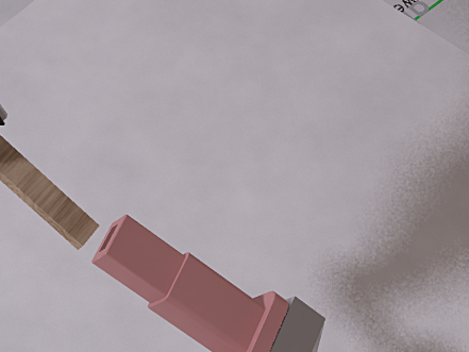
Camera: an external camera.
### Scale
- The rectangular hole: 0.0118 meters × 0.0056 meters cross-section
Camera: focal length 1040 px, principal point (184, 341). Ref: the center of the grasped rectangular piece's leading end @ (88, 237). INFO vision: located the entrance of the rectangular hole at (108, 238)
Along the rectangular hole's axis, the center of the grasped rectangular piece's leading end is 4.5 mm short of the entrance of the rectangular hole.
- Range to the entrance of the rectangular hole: 38.9 cm
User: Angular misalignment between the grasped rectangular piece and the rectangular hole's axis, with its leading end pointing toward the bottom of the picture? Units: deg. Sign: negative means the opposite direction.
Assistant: 7
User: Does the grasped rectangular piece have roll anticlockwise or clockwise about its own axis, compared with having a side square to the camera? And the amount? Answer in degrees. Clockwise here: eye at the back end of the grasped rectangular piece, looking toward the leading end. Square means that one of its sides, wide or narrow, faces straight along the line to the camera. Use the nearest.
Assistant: 28 degrees anticlockwise
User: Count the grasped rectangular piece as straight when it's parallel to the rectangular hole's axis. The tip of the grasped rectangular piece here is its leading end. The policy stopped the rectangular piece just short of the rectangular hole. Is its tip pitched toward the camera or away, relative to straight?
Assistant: Its tip is pitched toward the camera.
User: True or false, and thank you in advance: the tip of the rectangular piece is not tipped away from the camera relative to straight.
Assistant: True
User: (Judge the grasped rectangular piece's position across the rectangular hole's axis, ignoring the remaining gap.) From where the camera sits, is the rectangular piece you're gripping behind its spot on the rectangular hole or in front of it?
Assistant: Behind
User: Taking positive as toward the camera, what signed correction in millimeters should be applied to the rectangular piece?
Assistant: +8 mm
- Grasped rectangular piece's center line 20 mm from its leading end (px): (48, 201)
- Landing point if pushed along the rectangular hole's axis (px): (98, 244)
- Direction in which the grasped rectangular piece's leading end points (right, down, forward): [0.72, 0.65, 0.22]
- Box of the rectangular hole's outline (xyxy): [98, 223, 118, 252]
